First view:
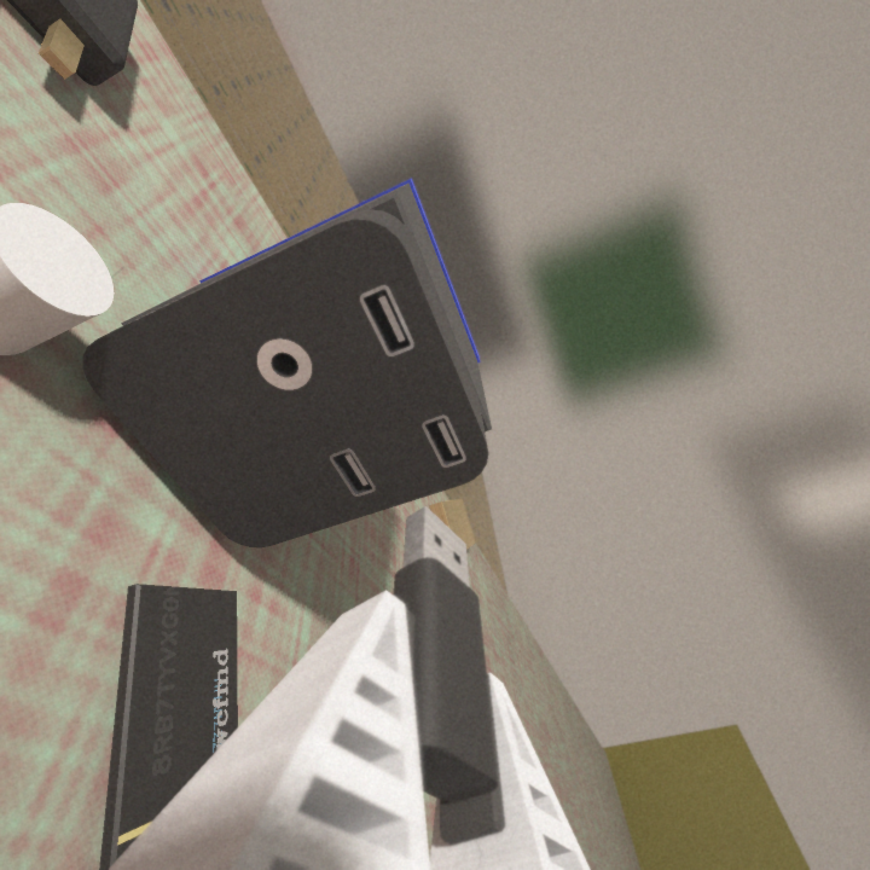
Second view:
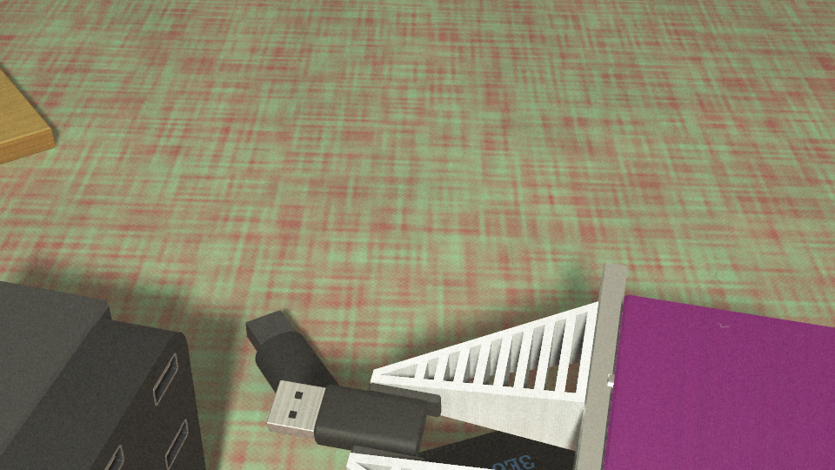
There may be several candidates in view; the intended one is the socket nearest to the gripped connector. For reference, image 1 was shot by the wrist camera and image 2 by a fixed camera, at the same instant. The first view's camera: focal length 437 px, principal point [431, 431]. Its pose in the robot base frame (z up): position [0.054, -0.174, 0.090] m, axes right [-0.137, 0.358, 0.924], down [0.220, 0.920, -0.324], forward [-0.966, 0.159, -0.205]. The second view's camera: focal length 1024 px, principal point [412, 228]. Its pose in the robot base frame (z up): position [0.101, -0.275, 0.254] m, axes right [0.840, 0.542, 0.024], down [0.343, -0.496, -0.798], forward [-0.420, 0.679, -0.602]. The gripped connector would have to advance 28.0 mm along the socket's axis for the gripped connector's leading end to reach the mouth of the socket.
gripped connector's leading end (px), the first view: [436, 530]
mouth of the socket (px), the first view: [444, 442]
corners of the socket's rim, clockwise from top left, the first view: [424, 424], [444, 417], [463, 459], [444, 465]
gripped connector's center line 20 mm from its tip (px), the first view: [438, 633]
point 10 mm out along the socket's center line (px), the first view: [445, 467]
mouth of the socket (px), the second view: [165, 378]
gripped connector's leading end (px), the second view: [274, 405]
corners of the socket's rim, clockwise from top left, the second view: [174, 354], [177, 368], [156, 403], [154, 389]
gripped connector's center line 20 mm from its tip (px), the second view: [353, 419]
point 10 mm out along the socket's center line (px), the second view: [203, 386]
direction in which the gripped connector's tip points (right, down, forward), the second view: [-0.98, -0.14, 0.15]
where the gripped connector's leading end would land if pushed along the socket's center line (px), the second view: [166, 384]
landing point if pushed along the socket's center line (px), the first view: [436, 445]
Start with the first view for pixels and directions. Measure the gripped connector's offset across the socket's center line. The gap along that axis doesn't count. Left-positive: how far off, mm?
2 mm
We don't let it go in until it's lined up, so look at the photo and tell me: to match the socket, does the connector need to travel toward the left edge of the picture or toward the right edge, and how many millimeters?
Toward the right edge, 2 mm
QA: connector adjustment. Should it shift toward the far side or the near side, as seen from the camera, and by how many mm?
Near side, 1 mm
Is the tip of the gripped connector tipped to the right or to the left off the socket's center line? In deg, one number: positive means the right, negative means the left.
0
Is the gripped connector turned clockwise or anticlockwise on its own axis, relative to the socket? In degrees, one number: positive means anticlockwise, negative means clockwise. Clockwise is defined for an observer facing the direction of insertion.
16
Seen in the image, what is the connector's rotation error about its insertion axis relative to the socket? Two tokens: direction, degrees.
anticlockwise 16
